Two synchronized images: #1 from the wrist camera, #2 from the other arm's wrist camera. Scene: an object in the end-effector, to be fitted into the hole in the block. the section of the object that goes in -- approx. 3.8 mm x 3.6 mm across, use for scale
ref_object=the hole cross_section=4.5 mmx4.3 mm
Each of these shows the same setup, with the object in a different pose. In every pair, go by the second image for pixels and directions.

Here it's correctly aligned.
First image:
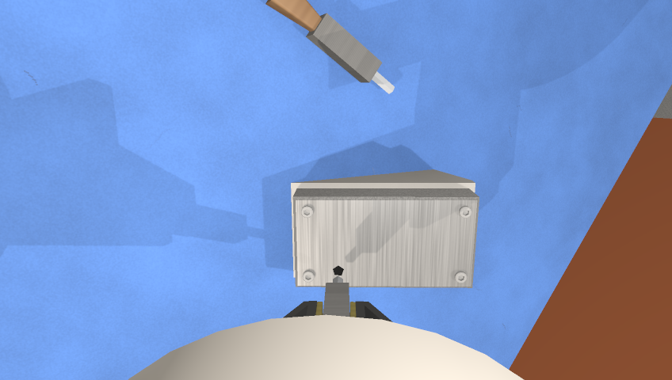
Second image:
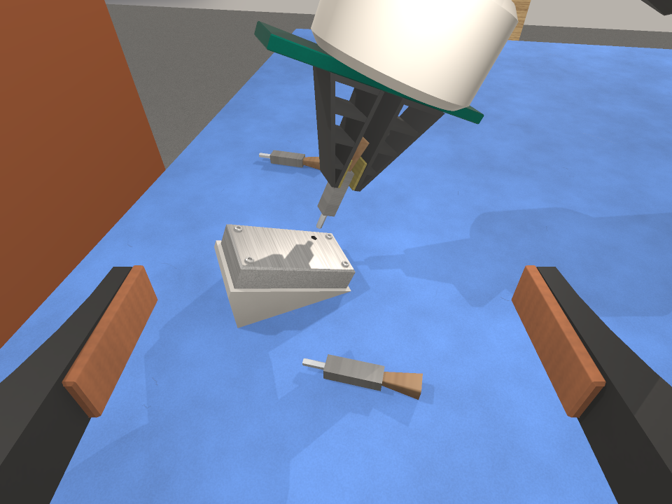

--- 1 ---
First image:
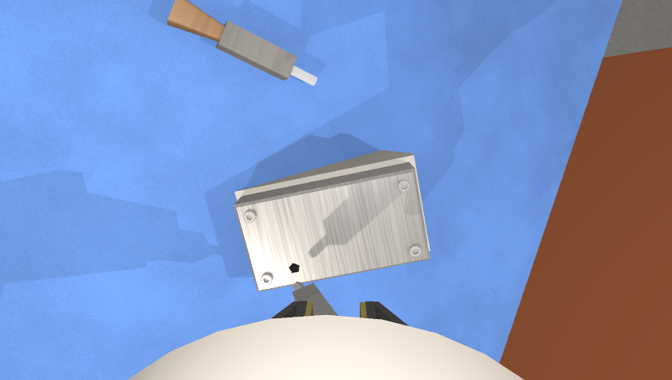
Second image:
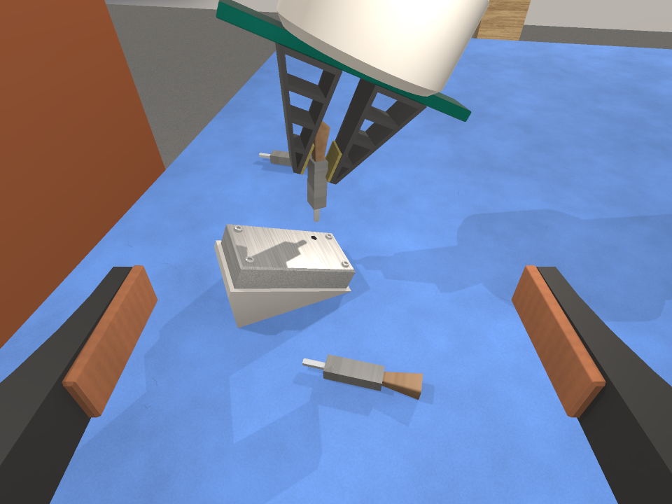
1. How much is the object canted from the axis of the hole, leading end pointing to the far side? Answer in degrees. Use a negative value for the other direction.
10.1

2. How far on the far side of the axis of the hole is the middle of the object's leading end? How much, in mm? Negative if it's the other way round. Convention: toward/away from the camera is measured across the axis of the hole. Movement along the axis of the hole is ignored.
0.8

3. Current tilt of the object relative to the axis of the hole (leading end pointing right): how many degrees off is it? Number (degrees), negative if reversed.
17.8

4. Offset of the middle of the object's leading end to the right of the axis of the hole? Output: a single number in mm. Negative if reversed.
-3.0
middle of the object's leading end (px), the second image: (316, 220)
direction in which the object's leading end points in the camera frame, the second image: [-0.05, 0.75, 0.66]

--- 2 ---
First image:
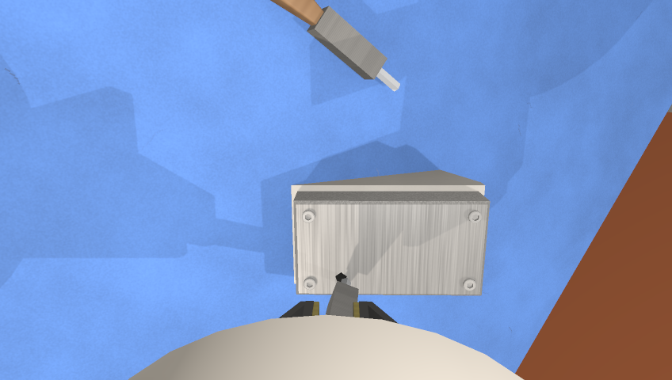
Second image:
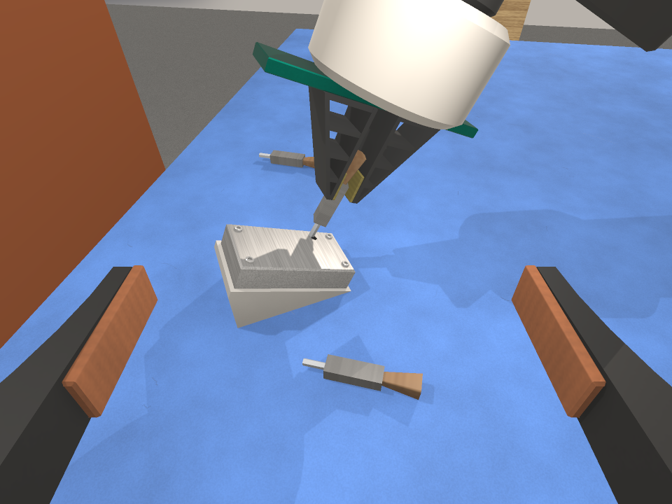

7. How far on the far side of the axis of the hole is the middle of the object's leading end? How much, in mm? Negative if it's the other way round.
0.0

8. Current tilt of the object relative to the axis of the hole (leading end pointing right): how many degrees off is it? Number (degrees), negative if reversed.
-4.9

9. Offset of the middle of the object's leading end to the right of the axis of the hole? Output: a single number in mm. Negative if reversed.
-2.2
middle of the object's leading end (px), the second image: (311, 235)
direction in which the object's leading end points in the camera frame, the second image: [-0.46, 0.73, 0.51]

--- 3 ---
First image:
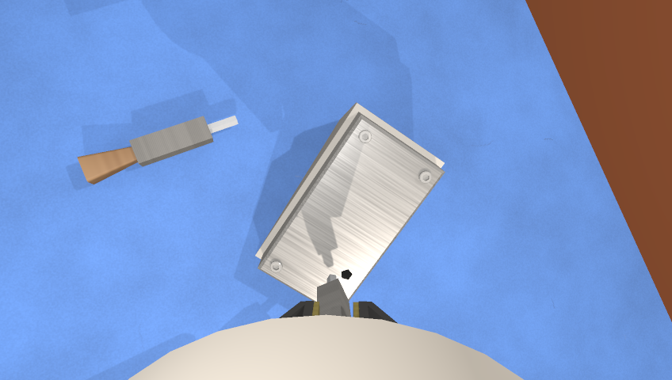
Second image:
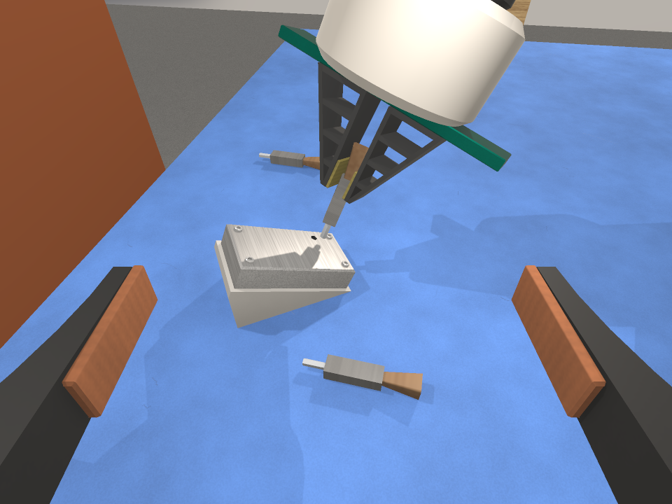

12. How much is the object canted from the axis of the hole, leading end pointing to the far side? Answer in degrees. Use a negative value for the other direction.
-0.9

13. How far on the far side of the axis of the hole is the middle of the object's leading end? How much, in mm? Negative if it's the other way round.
-2.9

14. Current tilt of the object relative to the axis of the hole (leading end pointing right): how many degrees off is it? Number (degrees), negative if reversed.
1.4

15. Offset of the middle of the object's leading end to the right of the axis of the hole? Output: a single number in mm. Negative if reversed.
4.9
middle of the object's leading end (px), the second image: (322, 237)
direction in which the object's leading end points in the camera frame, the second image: [-0.36, 0.78, 0.51]

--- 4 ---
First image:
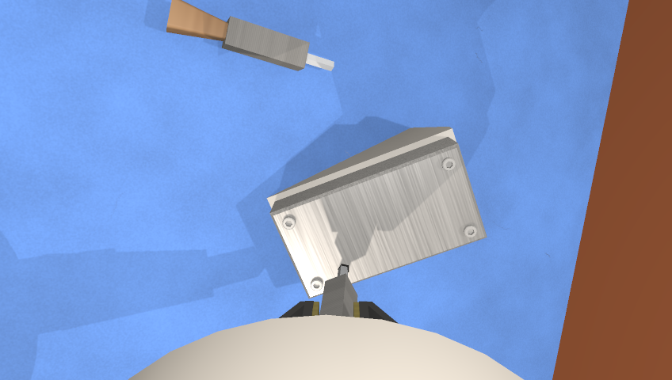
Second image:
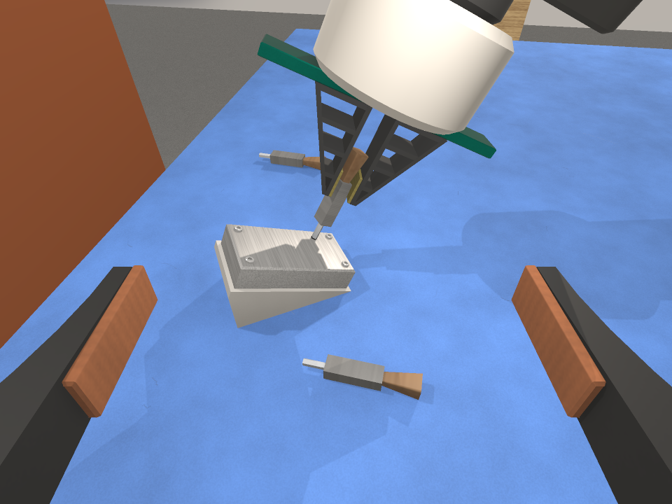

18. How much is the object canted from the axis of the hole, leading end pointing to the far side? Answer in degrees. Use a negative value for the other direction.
-5.6

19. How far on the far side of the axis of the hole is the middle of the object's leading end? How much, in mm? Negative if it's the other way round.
0.2

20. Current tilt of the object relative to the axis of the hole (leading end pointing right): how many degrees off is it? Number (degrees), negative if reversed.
-2.9

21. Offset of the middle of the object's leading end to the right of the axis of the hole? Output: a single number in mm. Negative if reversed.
0.2
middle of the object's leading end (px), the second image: (314, 237)
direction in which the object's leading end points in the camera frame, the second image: [-0.44, 0.78, 0.44]

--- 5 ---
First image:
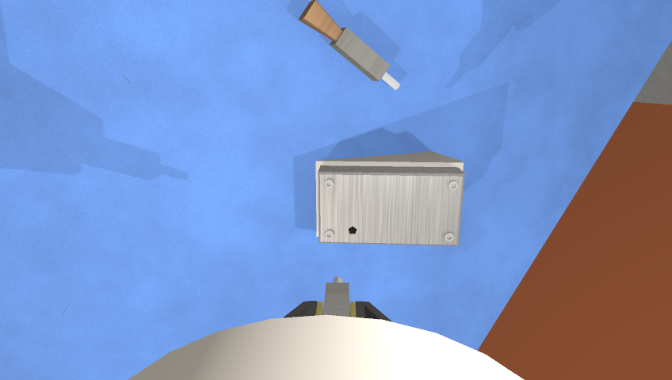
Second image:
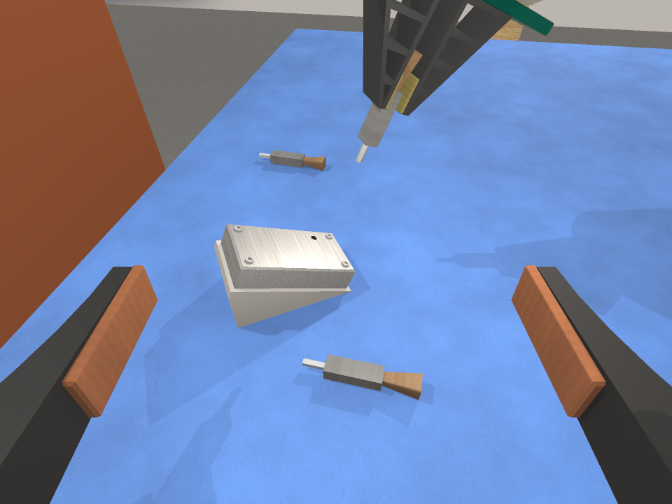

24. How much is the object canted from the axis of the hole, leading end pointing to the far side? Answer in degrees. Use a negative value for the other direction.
3.2

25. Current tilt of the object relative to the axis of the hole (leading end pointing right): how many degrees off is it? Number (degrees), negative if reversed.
0.1

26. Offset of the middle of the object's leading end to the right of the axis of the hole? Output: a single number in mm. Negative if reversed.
5.1
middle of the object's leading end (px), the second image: (358, 161)
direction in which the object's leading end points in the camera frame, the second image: [-0.37, 0.73, 0.57]
